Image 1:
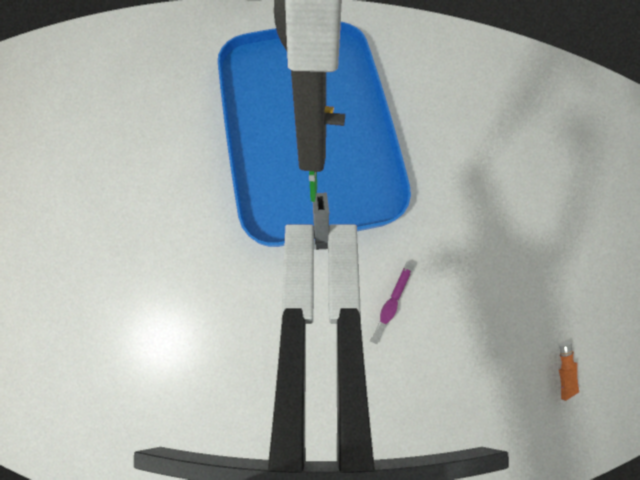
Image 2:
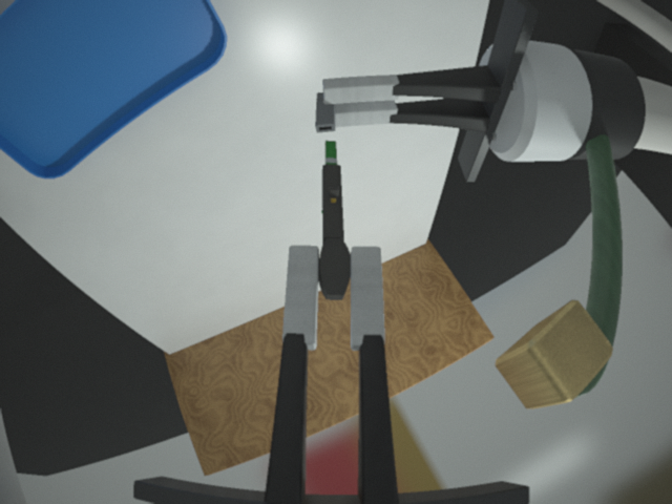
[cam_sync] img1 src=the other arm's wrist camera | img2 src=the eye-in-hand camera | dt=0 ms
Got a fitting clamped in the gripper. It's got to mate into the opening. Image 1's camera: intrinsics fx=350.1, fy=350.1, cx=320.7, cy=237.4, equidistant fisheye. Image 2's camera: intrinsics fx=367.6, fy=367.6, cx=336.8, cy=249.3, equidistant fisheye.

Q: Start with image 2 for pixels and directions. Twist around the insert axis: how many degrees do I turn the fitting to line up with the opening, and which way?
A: 13.0°, counterclockwise
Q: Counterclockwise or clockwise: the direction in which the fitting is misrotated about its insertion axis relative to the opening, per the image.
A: clockwise
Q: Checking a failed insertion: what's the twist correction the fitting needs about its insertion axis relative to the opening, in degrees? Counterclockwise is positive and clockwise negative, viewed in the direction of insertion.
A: 13.0°
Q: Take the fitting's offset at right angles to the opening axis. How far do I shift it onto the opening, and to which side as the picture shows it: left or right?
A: 2 mm to the left
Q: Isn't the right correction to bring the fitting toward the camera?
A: Yes
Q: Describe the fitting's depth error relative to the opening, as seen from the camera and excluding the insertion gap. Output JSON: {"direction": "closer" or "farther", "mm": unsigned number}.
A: {"direction": "farther", "mm": 2}
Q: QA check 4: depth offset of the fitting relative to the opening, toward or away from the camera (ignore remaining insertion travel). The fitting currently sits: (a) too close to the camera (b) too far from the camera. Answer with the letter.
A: b
